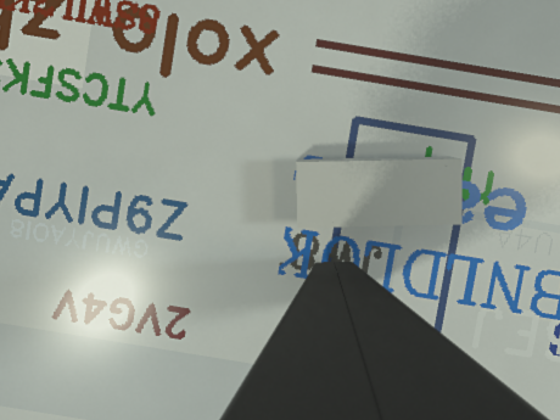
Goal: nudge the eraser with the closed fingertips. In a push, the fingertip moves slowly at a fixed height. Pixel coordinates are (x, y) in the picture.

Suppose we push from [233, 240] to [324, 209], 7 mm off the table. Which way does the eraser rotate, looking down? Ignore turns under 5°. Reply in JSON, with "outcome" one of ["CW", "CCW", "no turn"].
{"outcome": "no turn"}
